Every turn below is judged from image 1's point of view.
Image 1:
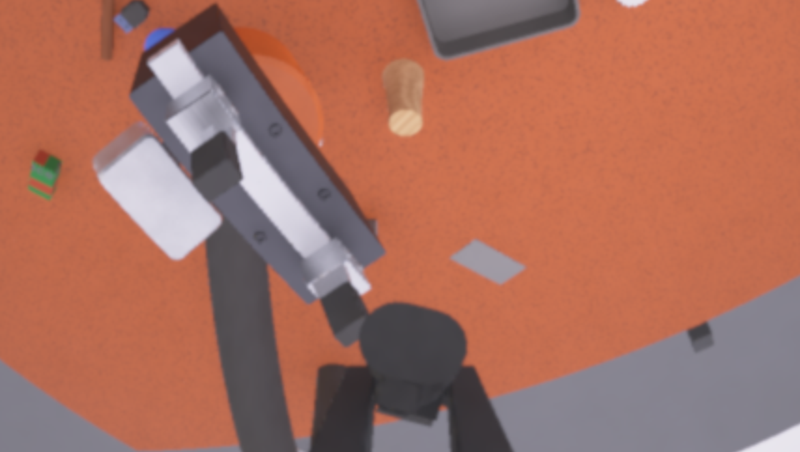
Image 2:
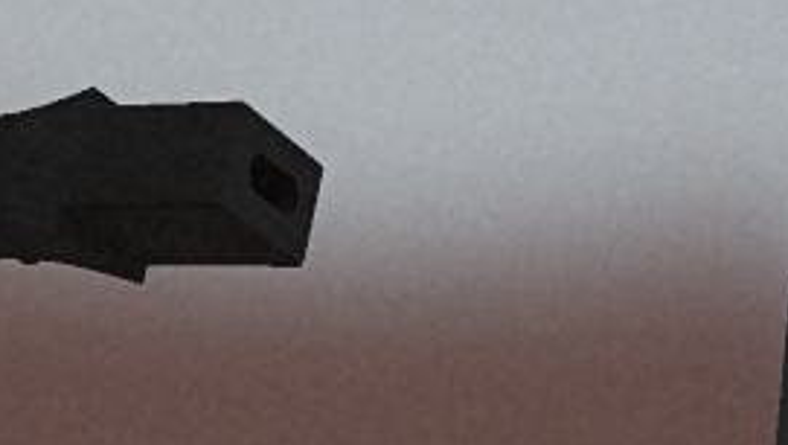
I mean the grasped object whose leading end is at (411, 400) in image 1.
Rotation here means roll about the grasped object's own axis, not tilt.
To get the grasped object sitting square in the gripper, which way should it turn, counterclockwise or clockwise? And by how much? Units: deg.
counterclockwise, 15.5°
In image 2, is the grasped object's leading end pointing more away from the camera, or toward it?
toward
